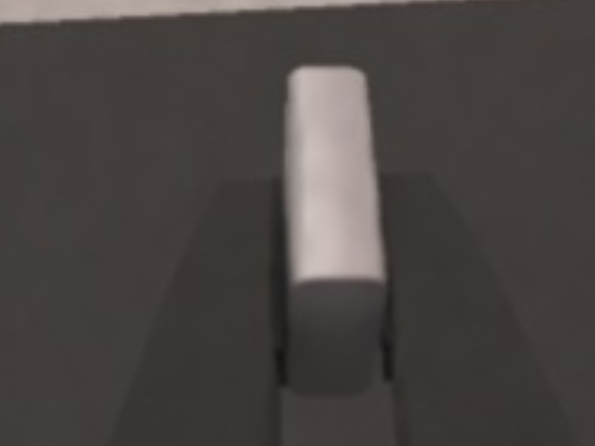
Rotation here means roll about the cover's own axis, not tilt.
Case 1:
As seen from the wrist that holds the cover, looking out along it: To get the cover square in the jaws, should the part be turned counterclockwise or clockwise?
counterclockwise
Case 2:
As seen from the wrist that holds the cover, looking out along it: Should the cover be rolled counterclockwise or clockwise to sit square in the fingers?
counterclockwise
